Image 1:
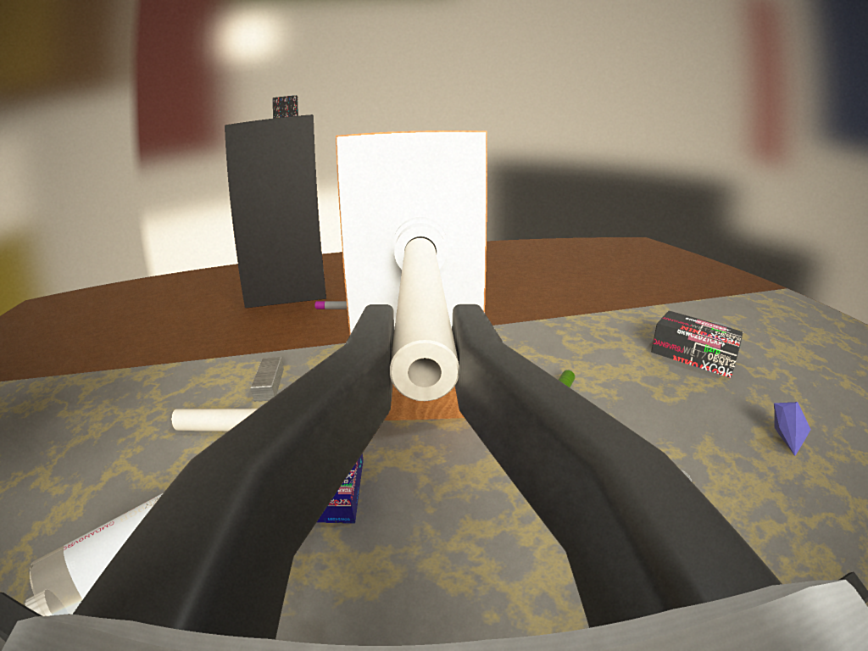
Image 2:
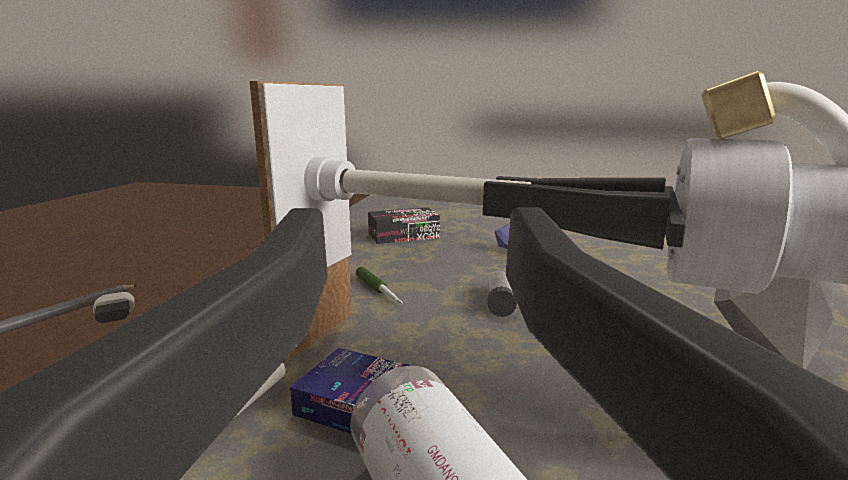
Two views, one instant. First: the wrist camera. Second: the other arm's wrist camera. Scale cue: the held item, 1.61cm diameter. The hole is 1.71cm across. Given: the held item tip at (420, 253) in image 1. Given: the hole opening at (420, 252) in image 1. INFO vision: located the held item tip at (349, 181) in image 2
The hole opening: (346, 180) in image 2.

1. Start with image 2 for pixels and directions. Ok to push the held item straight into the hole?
Yes. It's lined up and straight, so slide it straight in.
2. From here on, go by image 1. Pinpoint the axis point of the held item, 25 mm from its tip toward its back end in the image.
(420, 265)
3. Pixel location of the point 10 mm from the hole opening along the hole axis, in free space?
(420, 256)
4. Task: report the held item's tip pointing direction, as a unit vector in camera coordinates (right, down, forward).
[-0.04, -0.38, 0.92]
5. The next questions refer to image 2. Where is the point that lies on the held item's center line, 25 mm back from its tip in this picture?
(381, 183)
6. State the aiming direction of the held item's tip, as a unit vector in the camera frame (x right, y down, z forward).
[-0.91, -0.11, 0.39]
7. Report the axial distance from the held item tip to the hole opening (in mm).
2.8
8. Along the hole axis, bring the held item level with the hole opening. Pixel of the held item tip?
(346, 180)
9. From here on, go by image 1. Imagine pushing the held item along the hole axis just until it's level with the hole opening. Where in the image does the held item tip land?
(419, 252)
